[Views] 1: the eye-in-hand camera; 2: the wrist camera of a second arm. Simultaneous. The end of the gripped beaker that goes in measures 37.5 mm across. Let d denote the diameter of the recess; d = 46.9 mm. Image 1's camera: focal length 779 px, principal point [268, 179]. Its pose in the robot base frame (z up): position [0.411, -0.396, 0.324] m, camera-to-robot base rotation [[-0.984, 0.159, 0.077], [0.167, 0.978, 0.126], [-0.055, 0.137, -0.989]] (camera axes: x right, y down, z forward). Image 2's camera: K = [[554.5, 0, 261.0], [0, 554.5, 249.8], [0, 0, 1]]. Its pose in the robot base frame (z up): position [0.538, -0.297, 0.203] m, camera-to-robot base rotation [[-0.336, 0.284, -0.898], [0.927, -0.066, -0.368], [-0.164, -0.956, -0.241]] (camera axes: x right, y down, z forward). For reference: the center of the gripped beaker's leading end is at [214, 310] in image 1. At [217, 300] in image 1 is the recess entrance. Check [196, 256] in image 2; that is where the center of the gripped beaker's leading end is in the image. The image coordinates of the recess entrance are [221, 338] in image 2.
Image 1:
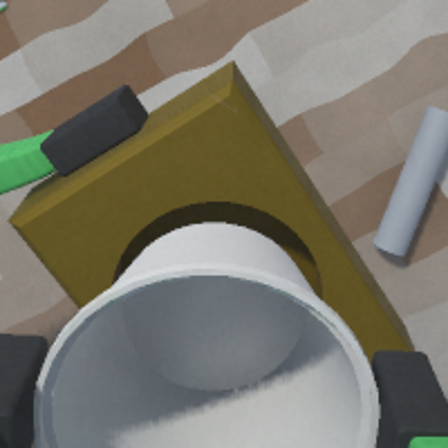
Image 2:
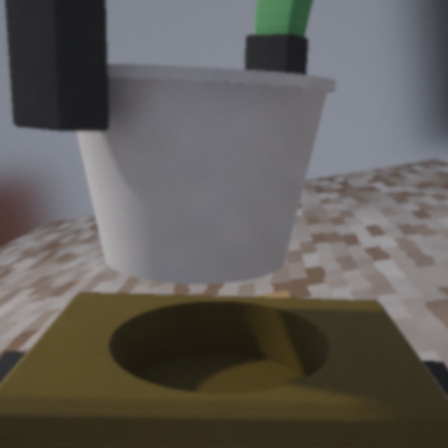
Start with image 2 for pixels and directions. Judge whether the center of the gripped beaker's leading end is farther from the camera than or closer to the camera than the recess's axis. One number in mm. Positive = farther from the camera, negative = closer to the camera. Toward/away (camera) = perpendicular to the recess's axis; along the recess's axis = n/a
4
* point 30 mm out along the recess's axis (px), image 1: [213, 376]
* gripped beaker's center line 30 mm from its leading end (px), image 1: [209, 399]
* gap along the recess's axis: 17 mm
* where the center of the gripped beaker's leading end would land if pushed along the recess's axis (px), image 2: [195, 331]
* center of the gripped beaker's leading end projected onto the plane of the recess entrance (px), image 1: [216, 272]
